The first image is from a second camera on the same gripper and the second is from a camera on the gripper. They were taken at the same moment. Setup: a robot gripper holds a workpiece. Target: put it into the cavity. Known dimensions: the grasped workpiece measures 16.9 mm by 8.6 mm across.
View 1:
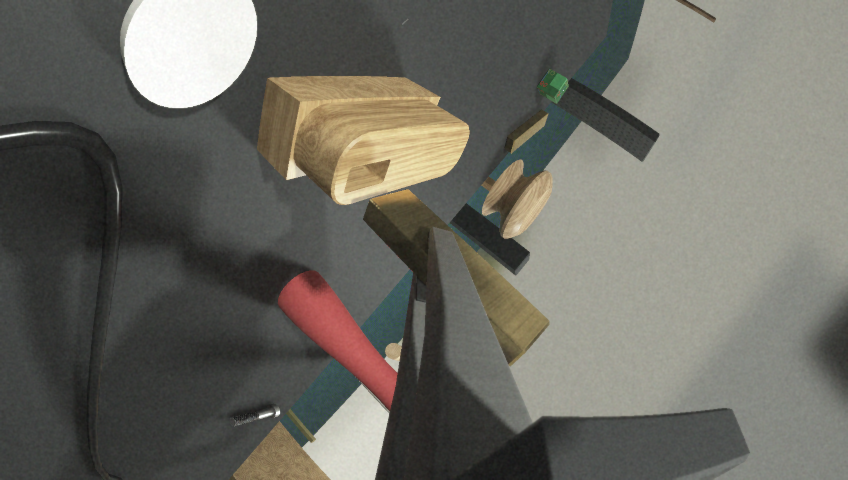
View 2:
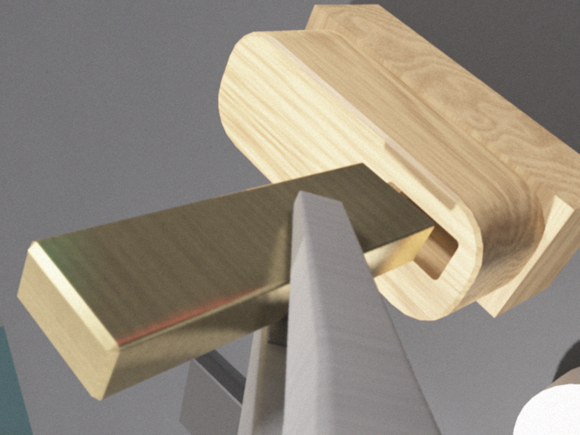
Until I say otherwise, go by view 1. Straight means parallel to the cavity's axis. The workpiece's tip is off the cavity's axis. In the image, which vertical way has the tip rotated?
Up
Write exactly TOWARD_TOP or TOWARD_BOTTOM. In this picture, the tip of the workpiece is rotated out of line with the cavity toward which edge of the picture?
TOWARD_TOP
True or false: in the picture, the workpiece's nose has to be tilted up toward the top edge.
False
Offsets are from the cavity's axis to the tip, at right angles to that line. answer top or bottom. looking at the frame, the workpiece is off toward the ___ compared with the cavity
bottom
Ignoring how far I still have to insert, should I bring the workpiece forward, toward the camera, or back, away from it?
I should bring it forward.
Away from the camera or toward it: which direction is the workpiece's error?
Away from the camera.
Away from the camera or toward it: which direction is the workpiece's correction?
Toward the camera.
